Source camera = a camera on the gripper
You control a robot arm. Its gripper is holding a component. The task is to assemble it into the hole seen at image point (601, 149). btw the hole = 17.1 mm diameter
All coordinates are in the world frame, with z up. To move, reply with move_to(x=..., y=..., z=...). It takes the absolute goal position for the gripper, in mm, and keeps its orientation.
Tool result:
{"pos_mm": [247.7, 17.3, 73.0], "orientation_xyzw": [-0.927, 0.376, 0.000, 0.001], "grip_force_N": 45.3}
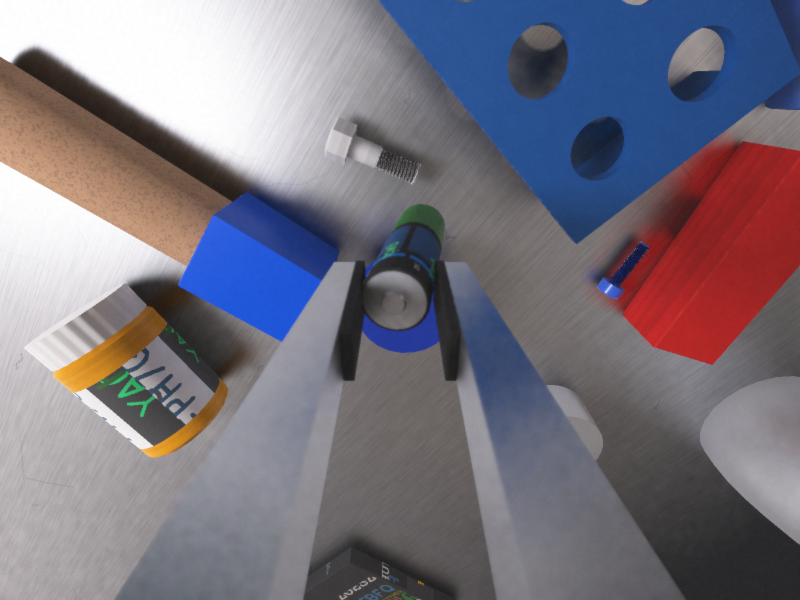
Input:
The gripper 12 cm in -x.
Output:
move_to(x=127.7, y=17.3, z=73.0)
